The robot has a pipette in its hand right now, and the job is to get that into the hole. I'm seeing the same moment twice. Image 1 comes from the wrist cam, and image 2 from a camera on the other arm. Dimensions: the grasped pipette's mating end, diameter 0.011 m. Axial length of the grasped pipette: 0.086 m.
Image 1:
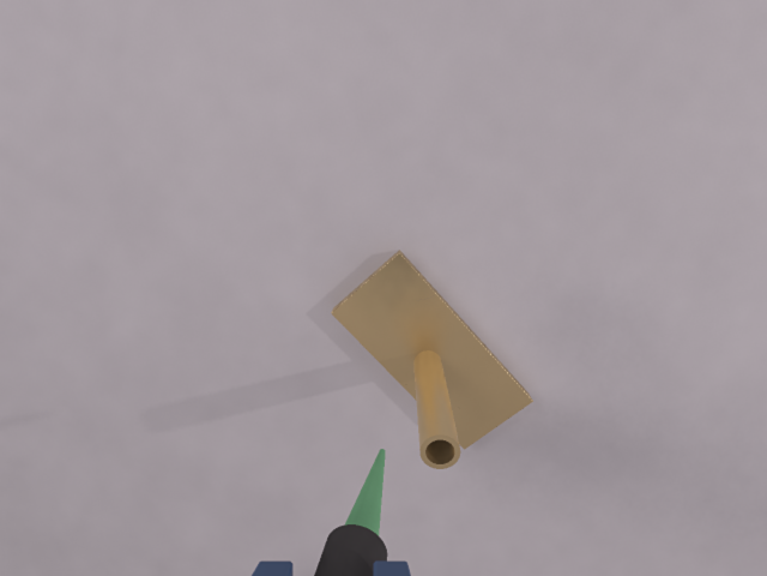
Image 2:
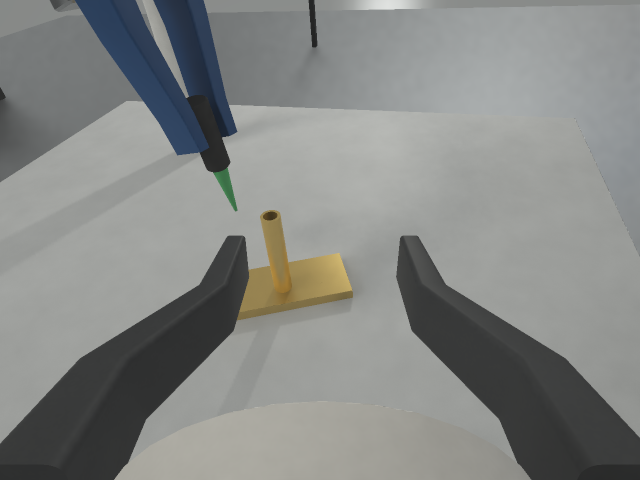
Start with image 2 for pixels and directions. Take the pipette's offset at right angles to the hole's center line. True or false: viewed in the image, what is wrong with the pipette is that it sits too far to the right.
False
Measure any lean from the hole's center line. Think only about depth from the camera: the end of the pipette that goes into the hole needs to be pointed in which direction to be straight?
Toward the camera
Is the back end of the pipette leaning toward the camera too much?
Yes
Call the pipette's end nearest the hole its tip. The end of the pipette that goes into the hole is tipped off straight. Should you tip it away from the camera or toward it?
toward
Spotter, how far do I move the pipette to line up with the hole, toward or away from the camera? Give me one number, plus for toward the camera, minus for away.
-7 mm
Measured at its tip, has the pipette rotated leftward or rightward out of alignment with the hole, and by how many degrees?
Rightward, 6°
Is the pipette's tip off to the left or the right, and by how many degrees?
The right, 6°
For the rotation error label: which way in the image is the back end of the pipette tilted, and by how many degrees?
Left, 6°
